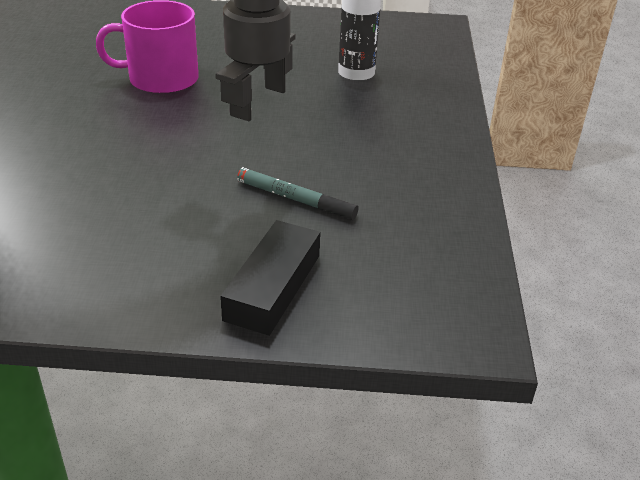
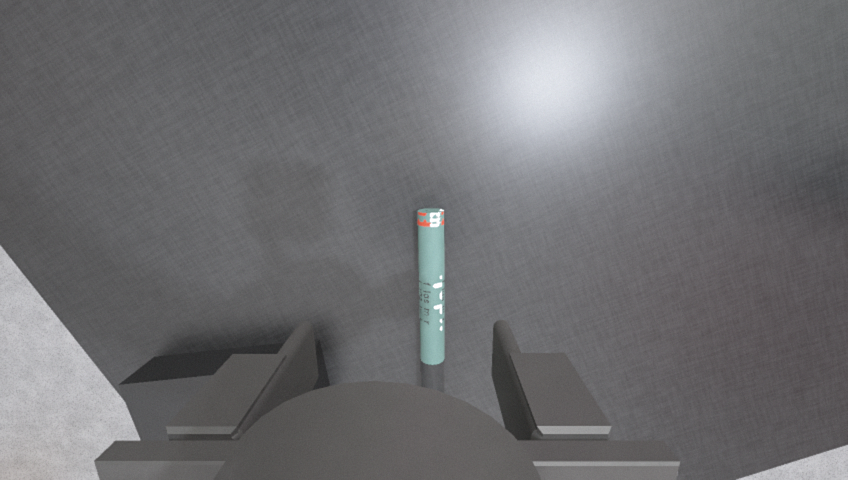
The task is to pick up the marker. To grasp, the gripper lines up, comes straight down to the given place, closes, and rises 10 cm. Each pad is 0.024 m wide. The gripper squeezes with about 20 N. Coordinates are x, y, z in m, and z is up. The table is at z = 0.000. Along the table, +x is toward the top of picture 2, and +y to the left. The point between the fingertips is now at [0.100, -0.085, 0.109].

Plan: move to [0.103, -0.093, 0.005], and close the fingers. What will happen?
It's held firmly, and lifts cleanly.

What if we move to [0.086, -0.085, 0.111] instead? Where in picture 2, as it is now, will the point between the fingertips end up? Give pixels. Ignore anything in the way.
[404, 386]

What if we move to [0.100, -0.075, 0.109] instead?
[376, 349]

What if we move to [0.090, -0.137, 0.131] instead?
[575, 422]

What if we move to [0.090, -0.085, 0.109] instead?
[404, 373]

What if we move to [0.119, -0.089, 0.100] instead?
[417, 286]

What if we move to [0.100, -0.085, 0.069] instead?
[410, 300]

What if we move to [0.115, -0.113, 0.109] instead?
[487, 310]

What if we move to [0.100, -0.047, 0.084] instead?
[318, 314]
